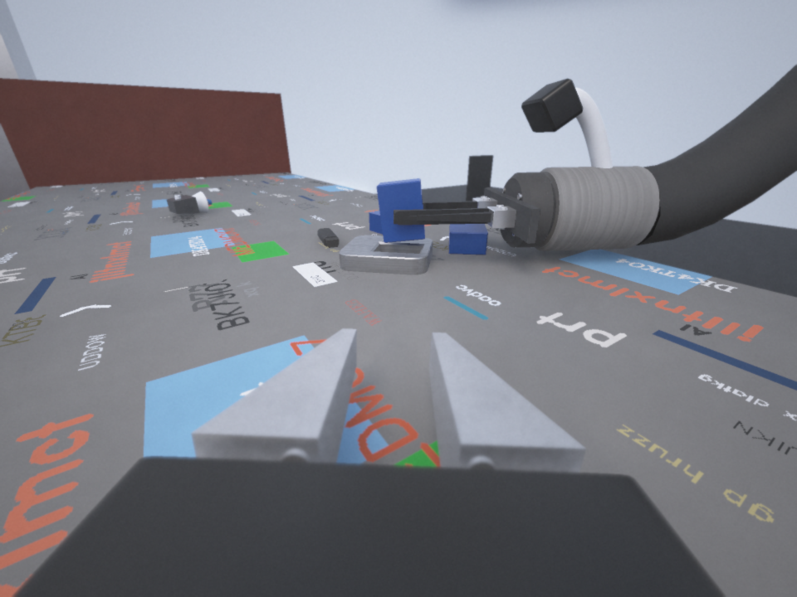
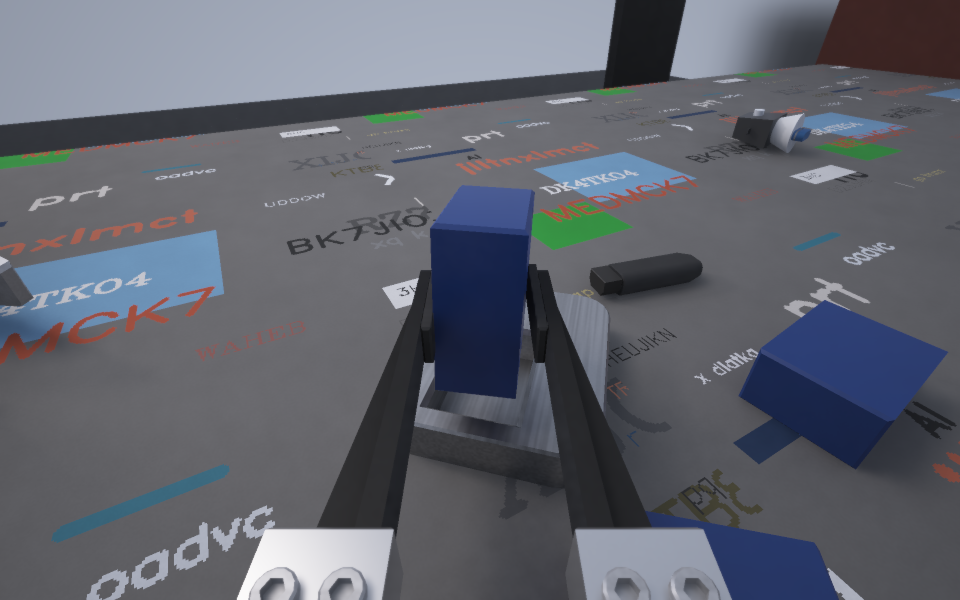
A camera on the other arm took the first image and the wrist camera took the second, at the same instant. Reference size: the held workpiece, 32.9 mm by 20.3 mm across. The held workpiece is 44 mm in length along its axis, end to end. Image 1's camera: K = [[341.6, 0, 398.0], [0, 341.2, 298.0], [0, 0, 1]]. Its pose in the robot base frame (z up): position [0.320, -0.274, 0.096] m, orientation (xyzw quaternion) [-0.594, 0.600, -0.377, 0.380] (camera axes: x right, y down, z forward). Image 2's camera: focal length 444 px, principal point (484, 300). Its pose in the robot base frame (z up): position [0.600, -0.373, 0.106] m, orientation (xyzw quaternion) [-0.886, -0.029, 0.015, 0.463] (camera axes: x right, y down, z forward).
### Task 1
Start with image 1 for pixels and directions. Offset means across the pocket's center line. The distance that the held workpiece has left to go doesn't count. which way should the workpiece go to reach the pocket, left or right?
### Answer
left

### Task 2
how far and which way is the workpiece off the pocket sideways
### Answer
5.6 mm right

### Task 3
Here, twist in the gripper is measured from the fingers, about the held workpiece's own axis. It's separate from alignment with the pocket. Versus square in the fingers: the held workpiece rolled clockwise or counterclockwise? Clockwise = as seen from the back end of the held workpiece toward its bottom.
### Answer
clockwise

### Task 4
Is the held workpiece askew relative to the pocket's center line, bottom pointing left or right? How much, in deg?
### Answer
6° right

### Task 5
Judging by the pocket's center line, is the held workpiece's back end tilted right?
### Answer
no

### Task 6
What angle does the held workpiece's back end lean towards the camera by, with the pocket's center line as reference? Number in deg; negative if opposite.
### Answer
-1

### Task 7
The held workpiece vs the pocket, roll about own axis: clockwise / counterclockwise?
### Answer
counterclockwise

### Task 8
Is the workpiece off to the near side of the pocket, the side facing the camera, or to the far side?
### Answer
near
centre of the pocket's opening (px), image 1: (398, 247)
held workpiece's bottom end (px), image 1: (405, 238)
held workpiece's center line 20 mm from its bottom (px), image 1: (402, 213)
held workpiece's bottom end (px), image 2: (483, 358)
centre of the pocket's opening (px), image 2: (488, 365)
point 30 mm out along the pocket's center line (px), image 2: (488, 281)
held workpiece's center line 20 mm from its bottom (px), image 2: (486, 295)
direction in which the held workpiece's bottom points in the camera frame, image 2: [-0.03, 0.87, 0.48]
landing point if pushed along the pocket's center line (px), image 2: (483, 378)
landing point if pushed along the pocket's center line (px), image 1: (405, 247)

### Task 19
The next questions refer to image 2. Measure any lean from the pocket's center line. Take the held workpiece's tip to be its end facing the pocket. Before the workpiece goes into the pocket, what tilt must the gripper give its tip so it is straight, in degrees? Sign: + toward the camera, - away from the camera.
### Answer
-6°
